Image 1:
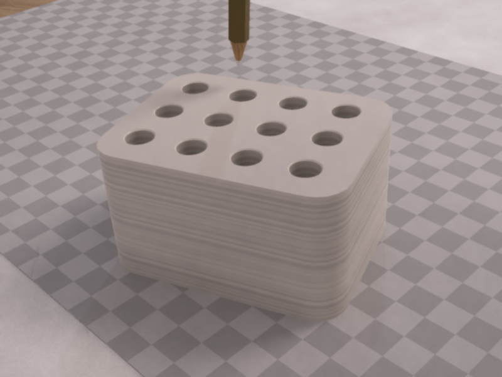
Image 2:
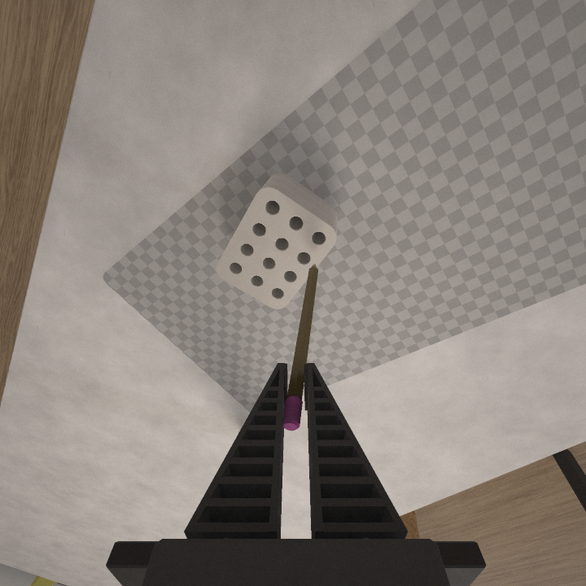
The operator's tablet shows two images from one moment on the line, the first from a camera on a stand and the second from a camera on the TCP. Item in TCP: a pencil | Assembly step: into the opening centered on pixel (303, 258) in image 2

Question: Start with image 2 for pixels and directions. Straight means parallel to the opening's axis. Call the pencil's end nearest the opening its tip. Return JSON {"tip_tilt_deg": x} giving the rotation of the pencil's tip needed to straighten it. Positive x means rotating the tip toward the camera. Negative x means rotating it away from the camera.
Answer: {"tip_tilt_deg": -4}
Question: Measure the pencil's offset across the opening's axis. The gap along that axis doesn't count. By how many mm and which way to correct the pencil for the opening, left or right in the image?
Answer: 9 mm left
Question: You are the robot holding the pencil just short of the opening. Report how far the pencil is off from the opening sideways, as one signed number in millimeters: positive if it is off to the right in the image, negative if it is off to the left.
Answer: +9 mm
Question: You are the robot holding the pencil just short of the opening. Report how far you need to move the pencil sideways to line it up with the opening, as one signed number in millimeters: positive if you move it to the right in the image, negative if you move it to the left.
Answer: -9 mm
